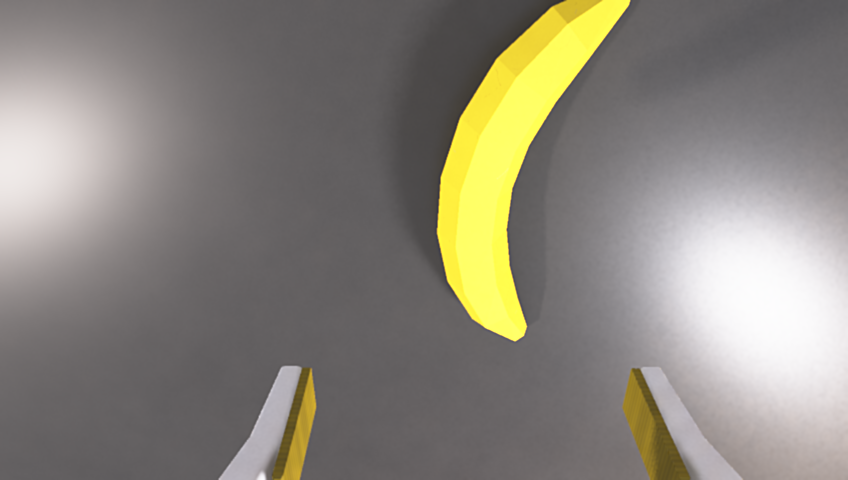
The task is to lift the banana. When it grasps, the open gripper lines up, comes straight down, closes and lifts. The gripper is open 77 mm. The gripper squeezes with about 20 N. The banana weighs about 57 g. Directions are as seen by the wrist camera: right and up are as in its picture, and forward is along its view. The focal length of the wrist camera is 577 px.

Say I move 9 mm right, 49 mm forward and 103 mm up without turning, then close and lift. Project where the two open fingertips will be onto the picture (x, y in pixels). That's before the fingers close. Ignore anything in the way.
[370, 40] and [602, 39]

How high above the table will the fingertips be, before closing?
16 mm

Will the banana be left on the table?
Yes.
